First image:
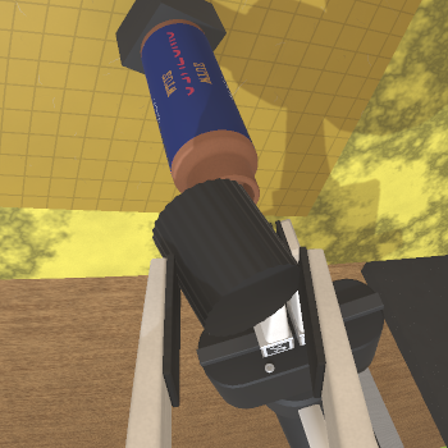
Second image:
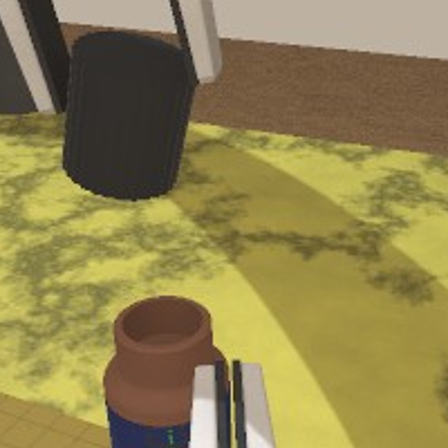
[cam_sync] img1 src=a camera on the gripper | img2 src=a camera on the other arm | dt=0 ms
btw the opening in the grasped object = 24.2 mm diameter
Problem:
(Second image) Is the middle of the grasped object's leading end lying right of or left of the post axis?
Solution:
left
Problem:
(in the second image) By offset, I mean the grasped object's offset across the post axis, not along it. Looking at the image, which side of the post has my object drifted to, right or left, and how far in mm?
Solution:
Left, 6.7 mm
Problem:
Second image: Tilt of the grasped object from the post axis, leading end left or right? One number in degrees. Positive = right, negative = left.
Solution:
-12
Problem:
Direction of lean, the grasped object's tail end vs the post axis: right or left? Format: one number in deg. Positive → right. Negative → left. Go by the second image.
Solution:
12
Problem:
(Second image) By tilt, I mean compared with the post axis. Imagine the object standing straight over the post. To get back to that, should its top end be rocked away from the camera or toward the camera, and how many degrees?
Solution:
Away from the camera, 9 degrees.
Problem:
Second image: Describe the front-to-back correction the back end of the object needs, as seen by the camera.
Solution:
Leaning away from the camera
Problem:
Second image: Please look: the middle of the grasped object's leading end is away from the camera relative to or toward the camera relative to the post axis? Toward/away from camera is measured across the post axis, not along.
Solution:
away
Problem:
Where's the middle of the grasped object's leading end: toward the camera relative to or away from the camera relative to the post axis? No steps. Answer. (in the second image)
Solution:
away
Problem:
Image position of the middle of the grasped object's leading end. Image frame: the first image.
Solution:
[199, 216]
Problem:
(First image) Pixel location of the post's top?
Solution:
[227, 201]
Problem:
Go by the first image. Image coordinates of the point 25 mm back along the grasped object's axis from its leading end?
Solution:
[245, 287]
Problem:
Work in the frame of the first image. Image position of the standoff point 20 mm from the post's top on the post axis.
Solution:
[243, 246]
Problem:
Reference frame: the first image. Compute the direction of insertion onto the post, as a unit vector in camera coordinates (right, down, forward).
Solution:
[-0.30, -0.68, 0.67]
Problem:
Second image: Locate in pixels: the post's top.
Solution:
[162, 321]
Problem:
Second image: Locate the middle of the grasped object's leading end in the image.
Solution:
[120, 169]
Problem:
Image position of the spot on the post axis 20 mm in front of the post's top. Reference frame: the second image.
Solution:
[156, 248]
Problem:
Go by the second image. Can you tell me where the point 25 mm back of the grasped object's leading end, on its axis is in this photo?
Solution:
[133, 76]
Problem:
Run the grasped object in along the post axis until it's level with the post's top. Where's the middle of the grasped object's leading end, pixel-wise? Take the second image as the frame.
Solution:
[130, 262]
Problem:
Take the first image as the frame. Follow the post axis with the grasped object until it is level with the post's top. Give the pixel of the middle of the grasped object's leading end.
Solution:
[180, 151]
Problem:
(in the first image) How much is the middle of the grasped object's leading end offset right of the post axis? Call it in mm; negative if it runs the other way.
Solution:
-9.3
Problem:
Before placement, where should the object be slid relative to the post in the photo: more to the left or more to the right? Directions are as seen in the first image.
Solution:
It should be slid more to the right.
